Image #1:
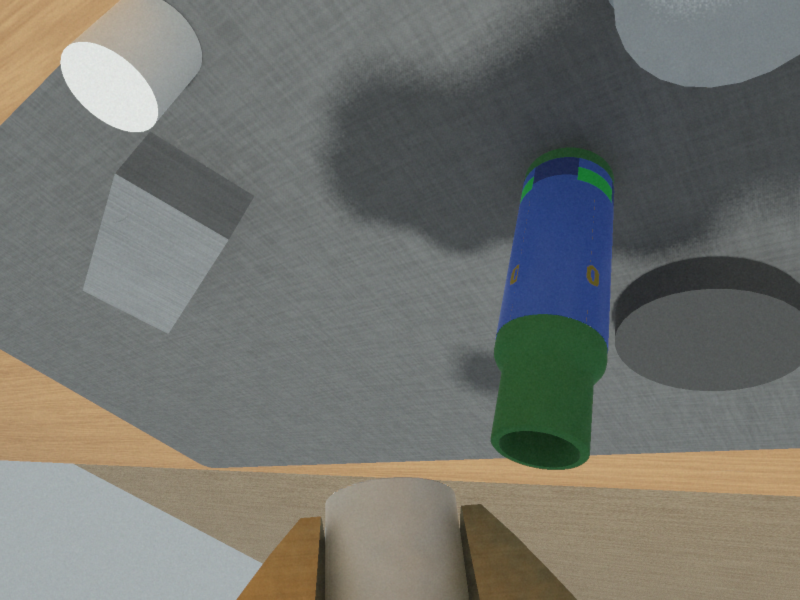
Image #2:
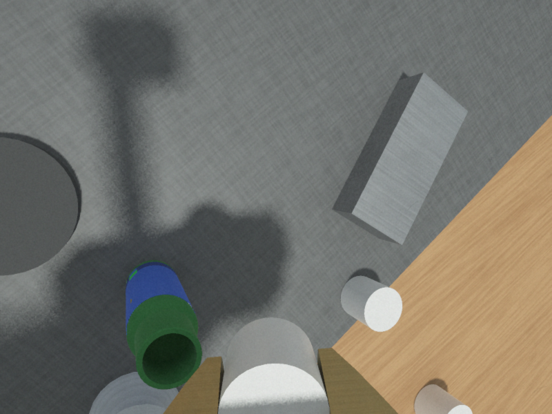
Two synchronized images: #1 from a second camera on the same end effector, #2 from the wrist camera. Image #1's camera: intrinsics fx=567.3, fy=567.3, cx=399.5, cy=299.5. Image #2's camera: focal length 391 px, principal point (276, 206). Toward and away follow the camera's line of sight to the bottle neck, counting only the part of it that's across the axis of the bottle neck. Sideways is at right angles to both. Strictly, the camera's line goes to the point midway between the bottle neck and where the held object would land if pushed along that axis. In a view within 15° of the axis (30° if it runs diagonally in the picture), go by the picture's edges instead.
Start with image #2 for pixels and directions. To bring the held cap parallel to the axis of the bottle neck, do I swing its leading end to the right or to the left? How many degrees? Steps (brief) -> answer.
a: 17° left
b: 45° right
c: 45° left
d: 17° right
Leading end at (270, 358)
20 mm back along its center line: (273, 404)
If it were straight, that would be at (301, 399)
The difference has a component of 27.5 px to the left
At about 4.59 px/mm, that's 27.5 / 4.59 = 6.0 mm
Its back end leans asin(6.0 / 20) = 17° that way, so its leading end points to the right
Answer: a
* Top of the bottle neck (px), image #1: (538, 449)
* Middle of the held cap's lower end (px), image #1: (390, 500)
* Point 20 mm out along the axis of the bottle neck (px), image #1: (526, 559)
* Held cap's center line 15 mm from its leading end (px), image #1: (396, 590)
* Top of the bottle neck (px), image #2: (170, 359)
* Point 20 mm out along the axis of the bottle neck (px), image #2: (179, 396)
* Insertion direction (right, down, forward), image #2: [-0.36, -0.09, 0.93]
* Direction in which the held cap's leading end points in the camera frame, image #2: [-0.05, -0.12, 0.99]
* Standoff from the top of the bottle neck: 15.6 mm
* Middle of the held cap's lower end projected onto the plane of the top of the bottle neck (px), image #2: (252, 335)
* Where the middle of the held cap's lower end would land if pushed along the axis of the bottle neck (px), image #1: (410, 423)
